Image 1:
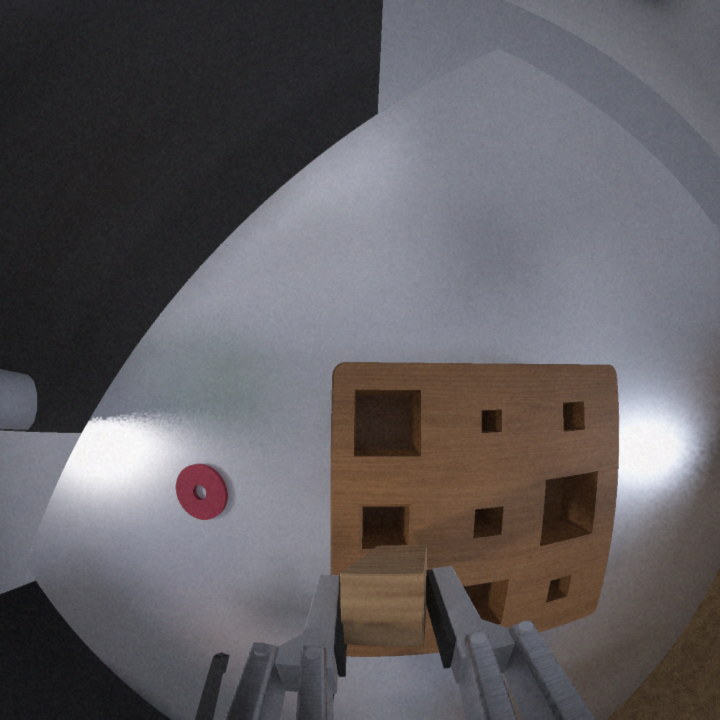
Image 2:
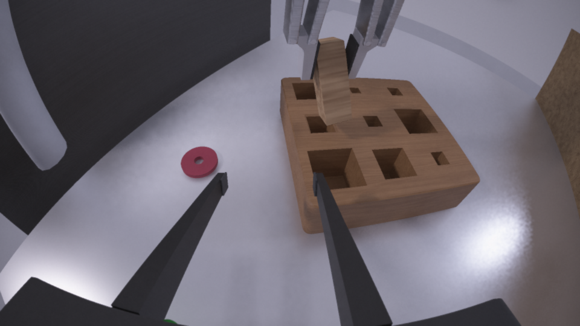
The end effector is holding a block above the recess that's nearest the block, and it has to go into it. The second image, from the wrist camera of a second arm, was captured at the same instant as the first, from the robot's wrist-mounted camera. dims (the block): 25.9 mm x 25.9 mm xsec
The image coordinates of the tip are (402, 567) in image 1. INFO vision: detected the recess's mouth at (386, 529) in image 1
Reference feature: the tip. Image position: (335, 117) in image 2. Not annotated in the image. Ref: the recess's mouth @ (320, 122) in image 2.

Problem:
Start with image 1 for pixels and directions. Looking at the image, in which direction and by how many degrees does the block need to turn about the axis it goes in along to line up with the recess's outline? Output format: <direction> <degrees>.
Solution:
clockwise 3

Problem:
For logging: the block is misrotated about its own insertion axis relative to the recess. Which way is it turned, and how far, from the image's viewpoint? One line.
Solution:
counterclockwise 3 degrees

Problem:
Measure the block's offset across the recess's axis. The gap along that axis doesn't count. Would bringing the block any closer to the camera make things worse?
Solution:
No

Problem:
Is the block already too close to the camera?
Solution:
No

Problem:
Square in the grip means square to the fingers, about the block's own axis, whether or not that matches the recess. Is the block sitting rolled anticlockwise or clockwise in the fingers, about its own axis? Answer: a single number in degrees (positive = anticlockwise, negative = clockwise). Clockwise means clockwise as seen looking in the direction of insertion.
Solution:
-2

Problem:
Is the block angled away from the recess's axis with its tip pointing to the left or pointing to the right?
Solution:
Right

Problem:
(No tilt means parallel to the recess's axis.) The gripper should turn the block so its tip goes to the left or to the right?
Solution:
So the tip goes to the left.

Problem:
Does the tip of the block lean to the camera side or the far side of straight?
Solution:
It leans to the far side, by 18°.

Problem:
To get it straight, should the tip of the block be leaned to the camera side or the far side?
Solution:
Lean it 18° to the camera side.
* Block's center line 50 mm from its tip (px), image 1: (391, 591)
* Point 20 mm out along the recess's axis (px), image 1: (388, 541)
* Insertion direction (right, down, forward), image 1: [0.00, 0.18, 0.98]
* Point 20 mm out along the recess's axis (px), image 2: (323, 108)
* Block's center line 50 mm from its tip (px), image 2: (328, 69)
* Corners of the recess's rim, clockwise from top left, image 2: (306, 115), (329, 114), (336, 130), (311, 131)
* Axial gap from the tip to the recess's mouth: 21 mm
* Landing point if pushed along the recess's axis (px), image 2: (331, 132)
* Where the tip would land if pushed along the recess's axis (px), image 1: (398, 553)
